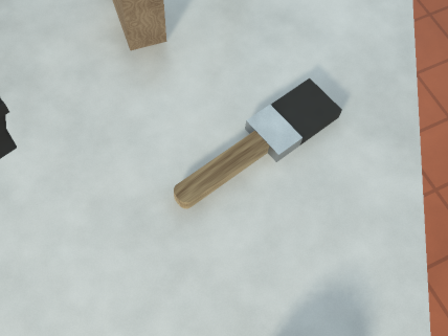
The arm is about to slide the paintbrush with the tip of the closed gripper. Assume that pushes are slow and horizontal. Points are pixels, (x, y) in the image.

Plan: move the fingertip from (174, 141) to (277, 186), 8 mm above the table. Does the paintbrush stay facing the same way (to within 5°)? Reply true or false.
false
